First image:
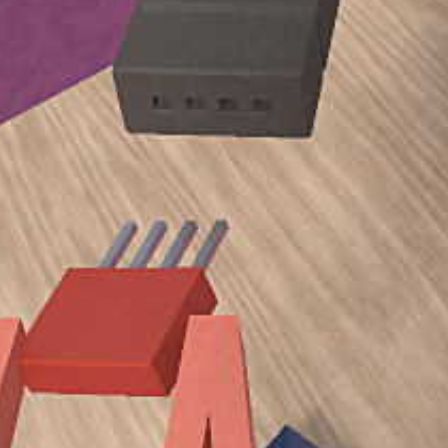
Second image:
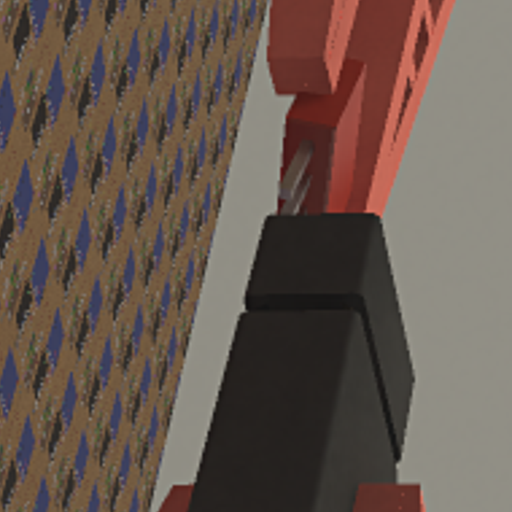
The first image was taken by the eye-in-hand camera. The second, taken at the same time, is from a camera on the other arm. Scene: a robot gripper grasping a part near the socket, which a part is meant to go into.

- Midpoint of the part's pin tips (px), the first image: [177, 224]
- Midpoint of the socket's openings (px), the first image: [211, 105]
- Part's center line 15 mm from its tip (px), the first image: [115, 332]
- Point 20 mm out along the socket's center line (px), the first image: [170, 250]
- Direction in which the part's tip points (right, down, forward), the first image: [0.26, -0.64, 0.72]
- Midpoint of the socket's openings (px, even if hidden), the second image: [343, 298]
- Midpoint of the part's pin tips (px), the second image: [279, 244]
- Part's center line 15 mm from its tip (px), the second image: [320, 156]
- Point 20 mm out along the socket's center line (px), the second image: [377, 139]
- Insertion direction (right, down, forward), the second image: [0.00, 0.70, -0.72]
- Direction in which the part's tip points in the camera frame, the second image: [-0.05, 0.55, -0.83]
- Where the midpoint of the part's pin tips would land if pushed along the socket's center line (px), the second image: [259, 324]
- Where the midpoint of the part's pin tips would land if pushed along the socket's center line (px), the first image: [195, 158]

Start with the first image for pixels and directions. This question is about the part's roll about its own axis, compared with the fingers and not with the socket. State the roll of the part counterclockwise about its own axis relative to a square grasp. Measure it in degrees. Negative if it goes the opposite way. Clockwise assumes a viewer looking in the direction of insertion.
13

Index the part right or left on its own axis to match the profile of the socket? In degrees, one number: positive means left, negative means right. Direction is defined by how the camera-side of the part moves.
-13

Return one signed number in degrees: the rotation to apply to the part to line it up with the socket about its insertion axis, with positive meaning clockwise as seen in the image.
13

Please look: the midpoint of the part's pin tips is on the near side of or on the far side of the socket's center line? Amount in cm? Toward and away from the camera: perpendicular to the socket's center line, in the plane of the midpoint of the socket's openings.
0.80 cm to the far side

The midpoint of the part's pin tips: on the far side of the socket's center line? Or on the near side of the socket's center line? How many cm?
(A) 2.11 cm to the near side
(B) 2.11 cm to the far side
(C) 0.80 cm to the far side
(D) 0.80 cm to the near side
C

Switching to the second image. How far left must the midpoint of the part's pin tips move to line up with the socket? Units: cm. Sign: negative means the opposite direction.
-0.61

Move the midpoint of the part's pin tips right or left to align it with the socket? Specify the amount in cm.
0.61 cm right
